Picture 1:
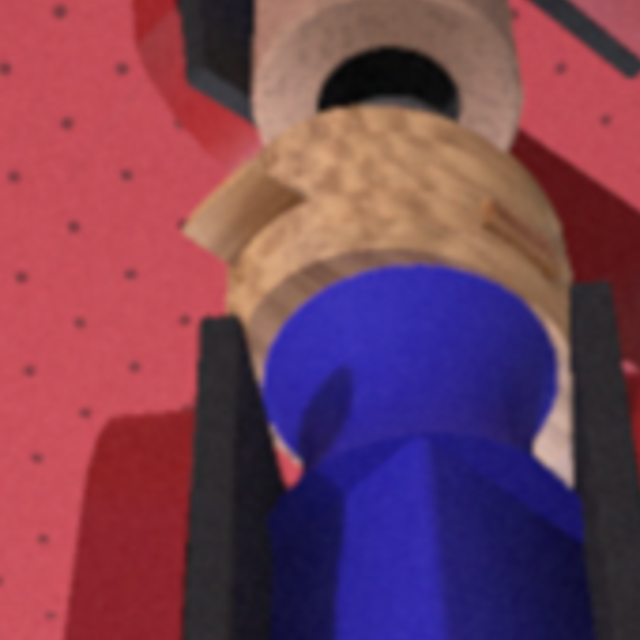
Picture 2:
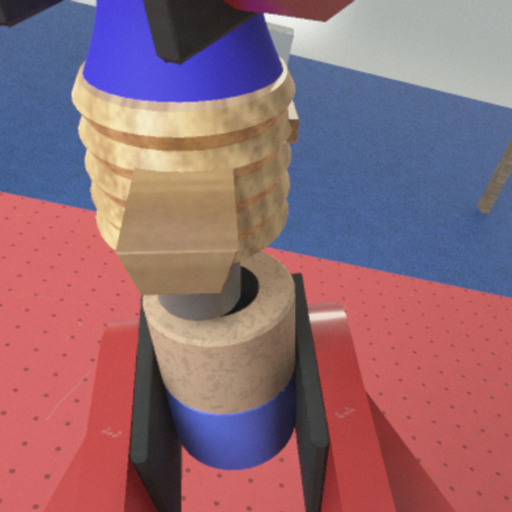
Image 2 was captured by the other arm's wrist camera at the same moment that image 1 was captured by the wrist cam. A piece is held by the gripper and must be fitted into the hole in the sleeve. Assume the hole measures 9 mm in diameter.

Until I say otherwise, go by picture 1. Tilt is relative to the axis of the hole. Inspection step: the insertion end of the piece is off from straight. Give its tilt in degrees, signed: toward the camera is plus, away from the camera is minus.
-5°
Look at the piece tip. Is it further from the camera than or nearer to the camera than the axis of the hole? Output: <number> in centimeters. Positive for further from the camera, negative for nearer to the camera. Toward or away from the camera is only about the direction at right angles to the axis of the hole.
0.28
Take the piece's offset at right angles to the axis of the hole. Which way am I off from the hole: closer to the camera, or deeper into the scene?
Deeper into the scene.
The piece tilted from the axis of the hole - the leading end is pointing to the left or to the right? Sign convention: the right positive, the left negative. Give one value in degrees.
-1
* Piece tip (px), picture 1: (392, 156)
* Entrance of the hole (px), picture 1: (388, 108)
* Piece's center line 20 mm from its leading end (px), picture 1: (409, 354)
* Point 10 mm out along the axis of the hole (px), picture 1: (395, 211)
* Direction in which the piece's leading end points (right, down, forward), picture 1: [-0.07, -0.68, 0.73]
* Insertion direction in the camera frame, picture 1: [-0.06, -0.75, 0.66]
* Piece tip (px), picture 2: (199, 295)
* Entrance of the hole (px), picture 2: (218, 288)
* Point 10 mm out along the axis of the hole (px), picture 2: (207, 210)
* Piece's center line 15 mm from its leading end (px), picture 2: (190, 160)
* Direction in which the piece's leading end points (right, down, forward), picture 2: [-0.01, 0.75, 0.66]
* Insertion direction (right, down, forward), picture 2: [0.06, 0.71, 0.70]
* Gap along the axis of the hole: 0.11 cm
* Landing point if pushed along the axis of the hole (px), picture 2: (200, 302)
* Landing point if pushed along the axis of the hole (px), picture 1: (391, 145)
